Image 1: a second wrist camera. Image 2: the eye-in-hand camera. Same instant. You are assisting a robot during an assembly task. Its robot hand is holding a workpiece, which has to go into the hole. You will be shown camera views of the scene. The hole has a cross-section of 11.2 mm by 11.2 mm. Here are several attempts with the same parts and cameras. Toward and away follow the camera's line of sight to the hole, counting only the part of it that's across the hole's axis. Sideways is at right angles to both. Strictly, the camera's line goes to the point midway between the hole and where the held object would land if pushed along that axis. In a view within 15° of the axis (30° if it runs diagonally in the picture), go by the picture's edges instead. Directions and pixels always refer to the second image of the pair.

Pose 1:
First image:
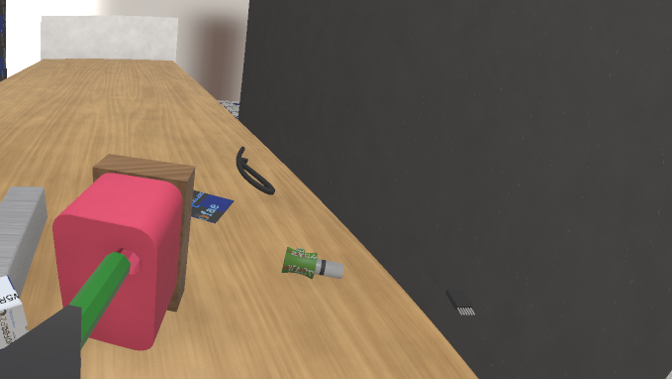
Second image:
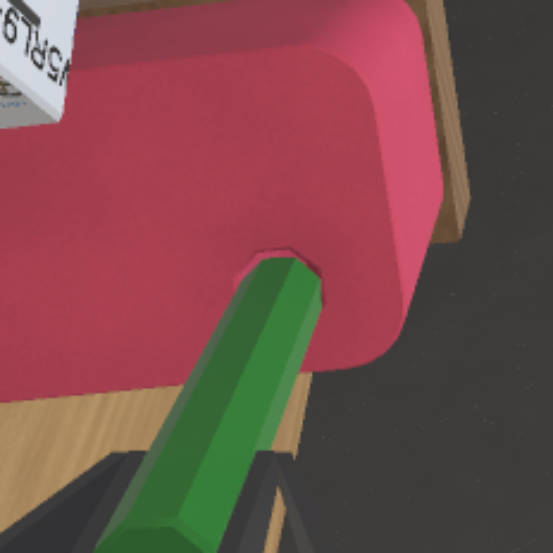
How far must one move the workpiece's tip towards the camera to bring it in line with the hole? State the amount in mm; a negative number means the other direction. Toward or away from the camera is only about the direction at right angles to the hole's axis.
-2.6

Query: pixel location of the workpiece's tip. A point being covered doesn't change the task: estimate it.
[282, 292]

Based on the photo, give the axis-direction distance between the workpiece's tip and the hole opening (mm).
4.7 mm

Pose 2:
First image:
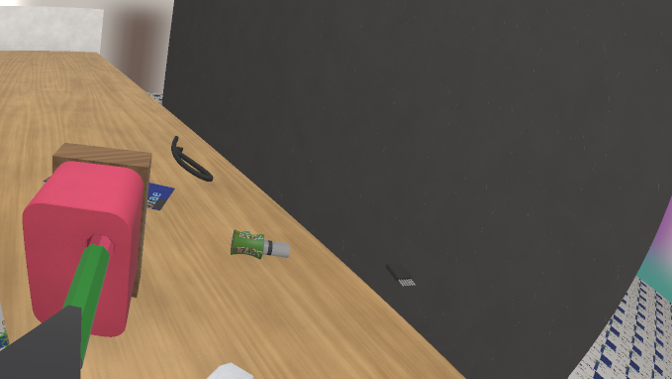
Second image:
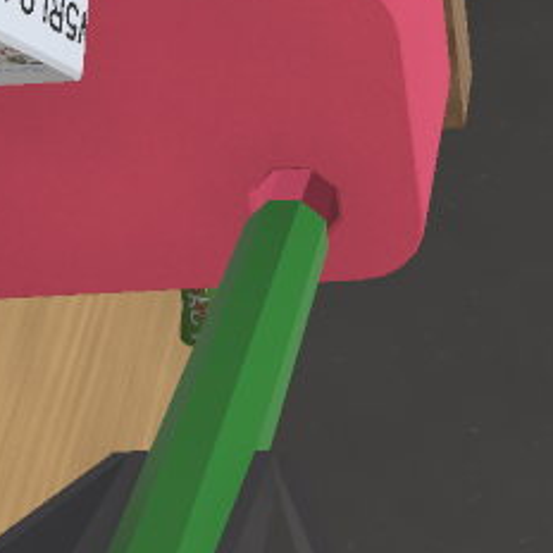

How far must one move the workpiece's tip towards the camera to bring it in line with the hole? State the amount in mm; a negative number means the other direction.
-0.2

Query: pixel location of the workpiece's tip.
[288, 231]

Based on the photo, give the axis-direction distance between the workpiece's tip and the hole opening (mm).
5.9 mm

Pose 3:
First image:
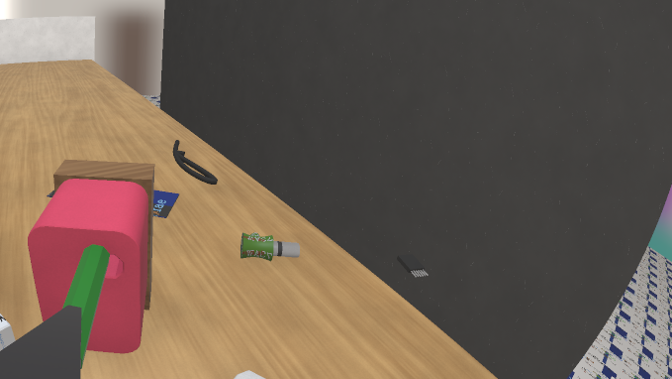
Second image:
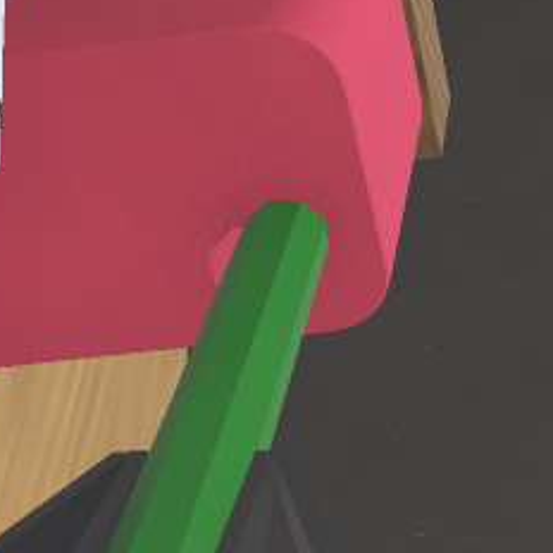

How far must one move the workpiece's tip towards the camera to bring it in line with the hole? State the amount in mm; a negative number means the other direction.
-6.6

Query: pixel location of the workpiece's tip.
[288, 231]

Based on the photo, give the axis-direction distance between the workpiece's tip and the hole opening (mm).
0.2 mm

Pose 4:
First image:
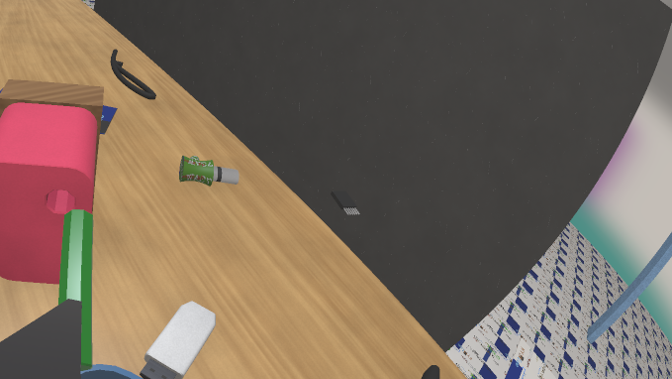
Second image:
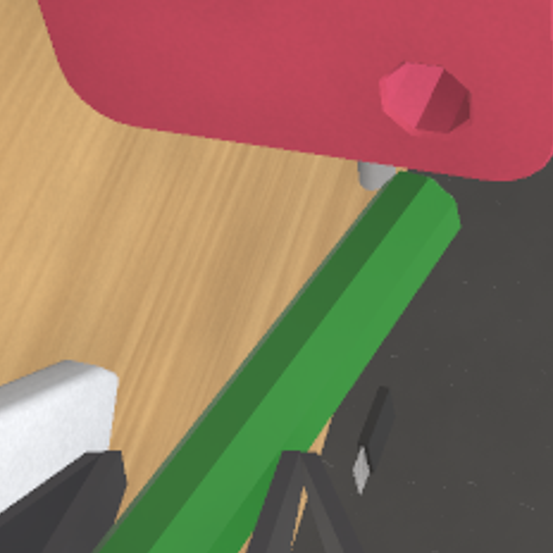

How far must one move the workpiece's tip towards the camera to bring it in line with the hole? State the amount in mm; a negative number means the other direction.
6.4

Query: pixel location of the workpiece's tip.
[424, 202]

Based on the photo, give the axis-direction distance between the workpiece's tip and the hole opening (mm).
9.8 mm
